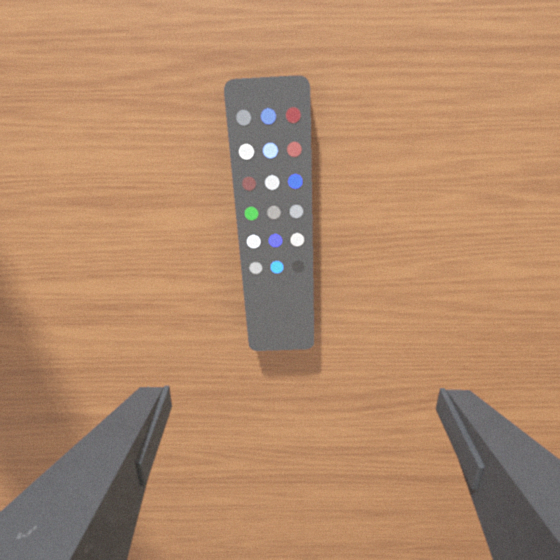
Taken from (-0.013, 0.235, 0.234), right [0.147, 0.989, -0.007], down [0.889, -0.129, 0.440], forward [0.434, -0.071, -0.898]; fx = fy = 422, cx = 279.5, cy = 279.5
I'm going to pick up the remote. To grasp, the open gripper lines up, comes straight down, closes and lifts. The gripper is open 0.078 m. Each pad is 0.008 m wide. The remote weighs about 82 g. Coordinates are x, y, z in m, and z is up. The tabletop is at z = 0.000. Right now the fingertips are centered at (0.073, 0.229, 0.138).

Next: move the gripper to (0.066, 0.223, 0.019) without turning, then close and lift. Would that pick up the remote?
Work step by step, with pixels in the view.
Open fingertips: (210, 236) and (353, 237)
Their height above the table: 0.019 m
Way in: clear.
Between the pads: nothing. They close 0.002 m short of it.
Answer: No.

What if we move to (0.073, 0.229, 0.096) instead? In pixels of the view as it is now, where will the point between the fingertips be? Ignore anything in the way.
(299, 321)

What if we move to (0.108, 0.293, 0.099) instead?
(469, 380)
